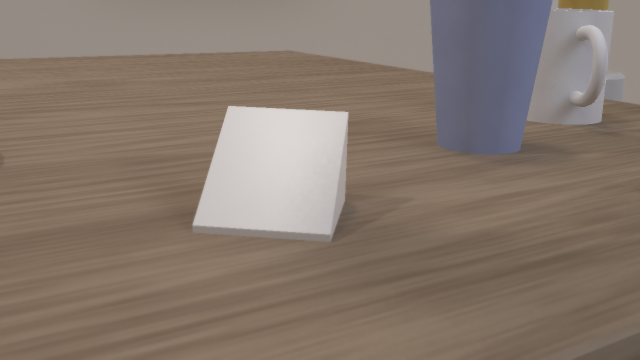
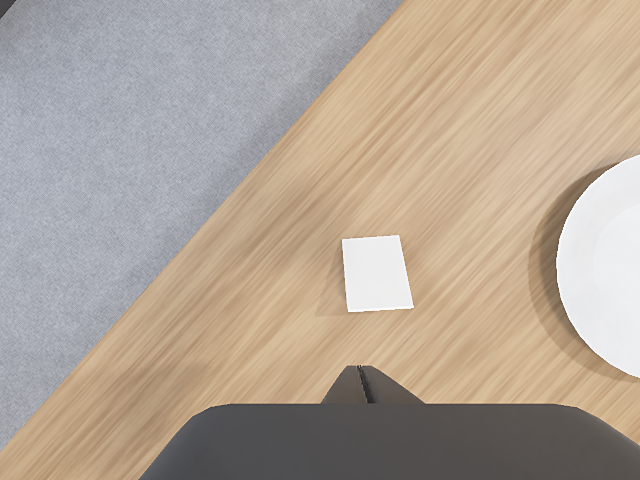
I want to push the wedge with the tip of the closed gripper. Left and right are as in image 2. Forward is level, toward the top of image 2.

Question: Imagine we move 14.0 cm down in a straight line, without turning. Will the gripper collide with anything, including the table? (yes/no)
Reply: yes
